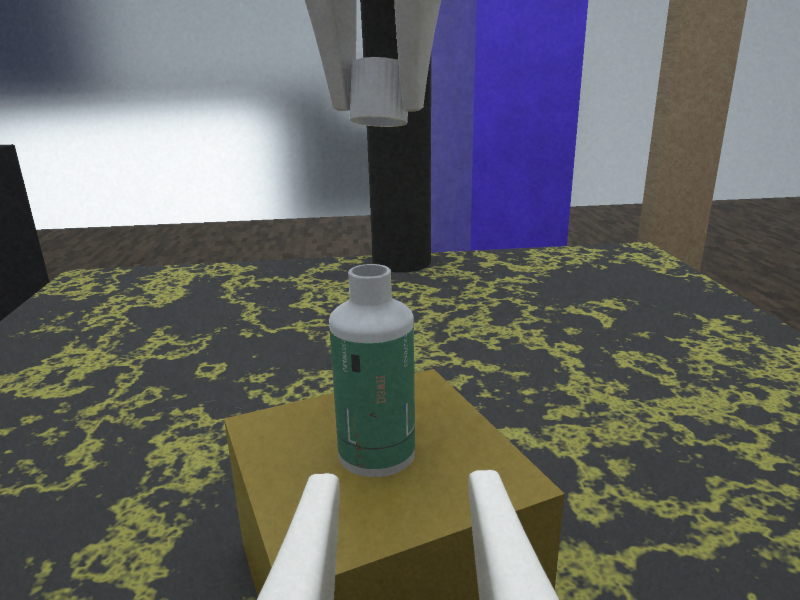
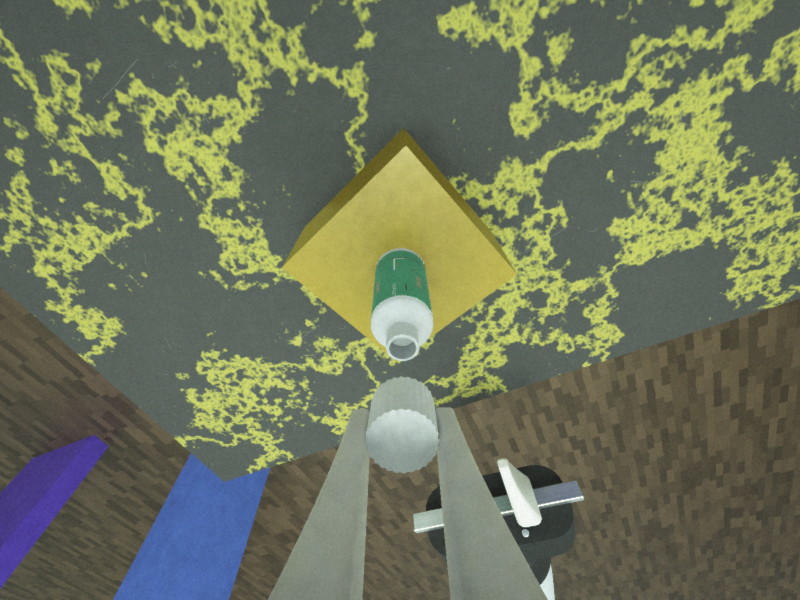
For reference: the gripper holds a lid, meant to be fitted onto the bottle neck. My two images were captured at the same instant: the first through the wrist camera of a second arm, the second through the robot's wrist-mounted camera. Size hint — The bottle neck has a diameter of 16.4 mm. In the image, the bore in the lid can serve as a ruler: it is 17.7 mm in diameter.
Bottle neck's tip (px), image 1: (369, 270)
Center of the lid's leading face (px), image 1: (378, 121)
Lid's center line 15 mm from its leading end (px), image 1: (380, 80)
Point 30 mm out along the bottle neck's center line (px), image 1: (366, 193)
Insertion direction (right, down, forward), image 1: [0.02, 0.93, 0.38]
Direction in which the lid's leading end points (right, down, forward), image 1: [-0.05, 0.99, 0.11]
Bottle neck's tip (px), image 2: (402, 348)
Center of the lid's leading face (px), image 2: (402, 405)
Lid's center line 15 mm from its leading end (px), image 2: (402, 430)
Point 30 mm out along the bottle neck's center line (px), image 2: (403, 393)
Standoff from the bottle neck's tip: 53.3 mm
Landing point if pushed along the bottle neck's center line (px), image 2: (400, 318)
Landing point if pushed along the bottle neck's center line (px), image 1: (382, 256)

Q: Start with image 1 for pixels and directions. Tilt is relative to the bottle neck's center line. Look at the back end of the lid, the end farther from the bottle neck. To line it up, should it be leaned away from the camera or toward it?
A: Toward it

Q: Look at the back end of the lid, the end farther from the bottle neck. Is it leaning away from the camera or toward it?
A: Away

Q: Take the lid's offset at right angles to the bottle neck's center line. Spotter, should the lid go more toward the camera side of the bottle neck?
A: Yes

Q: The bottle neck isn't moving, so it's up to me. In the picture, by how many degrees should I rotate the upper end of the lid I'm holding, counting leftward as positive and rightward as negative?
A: 4.7°

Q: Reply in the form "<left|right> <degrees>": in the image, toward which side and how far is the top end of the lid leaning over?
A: right 4.7

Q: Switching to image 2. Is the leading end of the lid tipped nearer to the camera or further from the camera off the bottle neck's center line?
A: Further

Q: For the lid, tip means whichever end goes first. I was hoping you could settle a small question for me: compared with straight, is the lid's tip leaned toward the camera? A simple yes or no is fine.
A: No

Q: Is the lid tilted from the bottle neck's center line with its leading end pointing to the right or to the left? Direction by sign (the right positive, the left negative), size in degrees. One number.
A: 0.9

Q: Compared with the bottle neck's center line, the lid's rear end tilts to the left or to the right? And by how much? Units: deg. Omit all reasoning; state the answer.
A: 0.9 degrees left
